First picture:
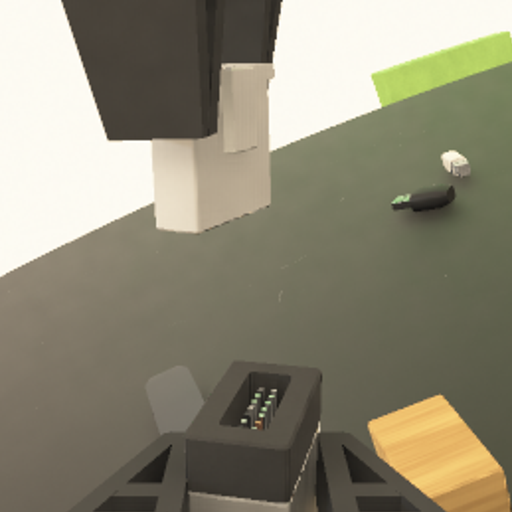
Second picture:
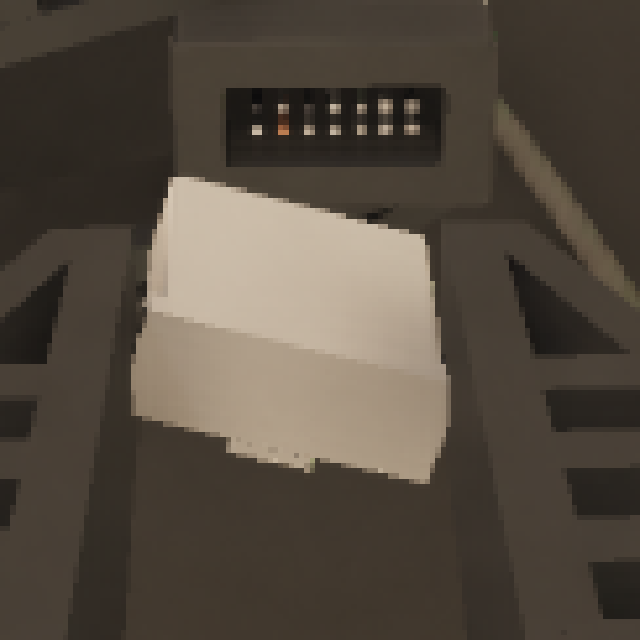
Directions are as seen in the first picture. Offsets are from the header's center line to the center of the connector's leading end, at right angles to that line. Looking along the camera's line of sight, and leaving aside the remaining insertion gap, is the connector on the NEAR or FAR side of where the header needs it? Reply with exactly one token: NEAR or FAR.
NEAR
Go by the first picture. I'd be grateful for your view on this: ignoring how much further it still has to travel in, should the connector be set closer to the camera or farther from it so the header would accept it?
farther
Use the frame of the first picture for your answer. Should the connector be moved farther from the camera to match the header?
Yes
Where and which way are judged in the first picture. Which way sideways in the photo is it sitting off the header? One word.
left
